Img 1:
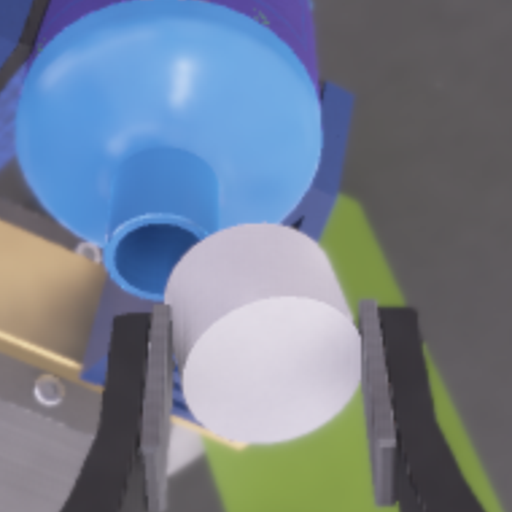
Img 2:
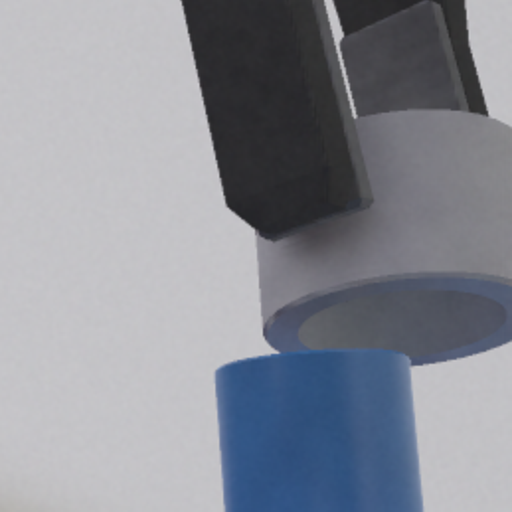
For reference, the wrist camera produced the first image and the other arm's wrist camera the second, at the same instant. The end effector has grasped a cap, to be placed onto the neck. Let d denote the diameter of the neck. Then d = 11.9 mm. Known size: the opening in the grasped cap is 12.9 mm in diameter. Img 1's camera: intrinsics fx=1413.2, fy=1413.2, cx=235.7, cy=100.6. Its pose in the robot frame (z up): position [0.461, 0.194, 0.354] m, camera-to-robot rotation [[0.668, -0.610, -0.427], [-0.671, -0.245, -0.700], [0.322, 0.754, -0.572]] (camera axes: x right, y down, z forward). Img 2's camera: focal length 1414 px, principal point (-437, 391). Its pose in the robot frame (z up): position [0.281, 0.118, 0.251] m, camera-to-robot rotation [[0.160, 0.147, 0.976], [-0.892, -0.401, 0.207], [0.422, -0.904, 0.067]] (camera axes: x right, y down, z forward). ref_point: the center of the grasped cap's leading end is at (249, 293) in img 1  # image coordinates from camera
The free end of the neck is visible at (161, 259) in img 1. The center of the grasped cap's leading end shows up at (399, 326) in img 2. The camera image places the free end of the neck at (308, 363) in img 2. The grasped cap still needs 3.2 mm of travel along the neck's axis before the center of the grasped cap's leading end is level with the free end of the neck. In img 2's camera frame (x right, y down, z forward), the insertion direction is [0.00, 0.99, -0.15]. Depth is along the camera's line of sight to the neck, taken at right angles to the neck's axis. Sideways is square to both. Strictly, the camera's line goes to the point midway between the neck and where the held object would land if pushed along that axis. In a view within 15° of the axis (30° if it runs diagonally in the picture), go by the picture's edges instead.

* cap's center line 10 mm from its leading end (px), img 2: (385, 201)
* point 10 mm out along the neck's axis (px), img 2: (297, 221)
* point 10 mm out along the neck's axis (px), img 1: (156, 328)

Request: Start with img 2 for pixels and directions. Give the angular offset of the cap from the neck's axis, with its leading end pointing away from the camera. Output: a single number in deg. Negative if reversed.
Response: -12

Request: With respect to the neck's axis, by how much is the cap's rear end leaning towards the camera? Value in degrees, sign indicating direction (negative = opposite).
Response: -12

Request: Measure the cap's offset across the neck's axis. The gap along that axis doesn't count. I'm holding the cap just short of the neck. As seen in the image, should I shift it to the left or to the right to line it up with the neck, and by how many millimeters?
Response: To the left, 5.7 mm

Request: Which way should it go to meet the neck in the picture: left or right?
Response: Left

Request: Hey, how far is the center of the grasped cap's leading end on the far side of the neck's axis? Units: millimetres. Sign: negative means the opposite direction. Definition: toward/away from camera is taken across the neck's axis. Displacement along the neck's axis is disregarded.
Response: 7.2

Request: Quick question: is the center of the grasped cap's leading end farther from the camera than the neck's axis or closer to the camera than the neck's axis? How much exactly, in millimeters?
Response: 7.2 mm farther
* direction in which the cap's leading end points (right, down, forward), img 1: [-0.18, -0.48, 0.86]
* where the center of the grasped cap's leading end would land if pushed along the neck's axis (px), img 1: (248, 272)
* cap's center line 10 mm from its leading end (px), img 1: (269, 355)
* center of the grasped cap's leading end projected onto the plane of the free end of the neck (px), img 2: (403, 371)

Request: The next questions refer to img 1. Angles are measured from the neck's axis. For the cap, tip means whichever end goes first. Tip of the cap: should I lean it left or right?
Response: Right.
